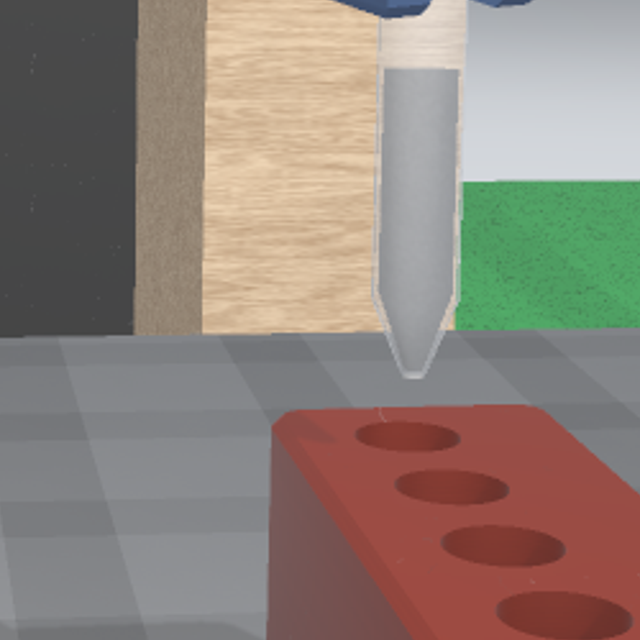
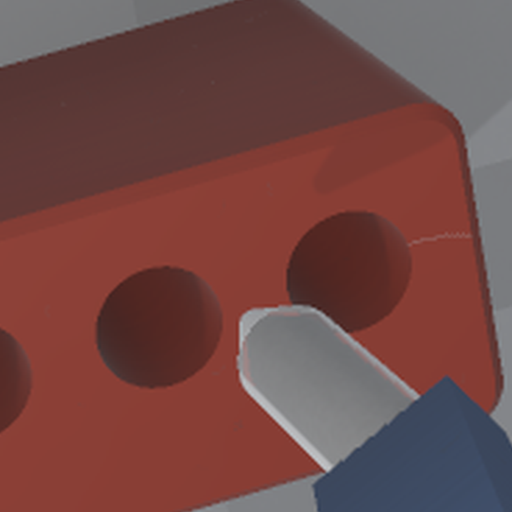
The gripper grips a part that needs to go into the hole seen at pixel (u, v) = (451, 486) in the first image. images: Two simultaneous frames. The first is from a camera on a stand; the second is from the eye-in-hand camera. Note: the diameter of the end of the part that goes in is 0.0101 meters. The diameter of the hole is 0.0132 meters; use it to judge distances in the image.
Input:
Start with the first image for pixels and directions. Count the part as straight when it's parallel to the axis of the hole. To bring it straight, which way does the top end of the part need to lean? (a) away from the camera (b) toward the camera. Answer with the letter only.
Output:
b

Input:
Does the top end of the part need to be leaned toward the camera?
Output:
Yes

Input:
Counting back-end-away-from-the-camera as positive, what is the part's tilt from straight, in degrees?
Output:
5 degrees

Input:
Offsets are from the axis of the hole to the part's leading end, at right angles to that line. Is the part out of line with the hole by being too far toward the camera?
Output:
No

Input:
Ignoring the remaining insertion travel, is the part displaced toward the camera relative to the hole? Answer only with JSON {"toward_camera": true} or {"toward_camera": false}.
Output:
{"toward_camera": false}

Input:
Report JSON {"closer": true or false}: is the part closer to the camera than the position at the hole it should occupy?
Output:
{"closer": false}

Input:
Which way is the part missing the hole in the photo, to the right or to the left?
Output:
It's missing it to the left.
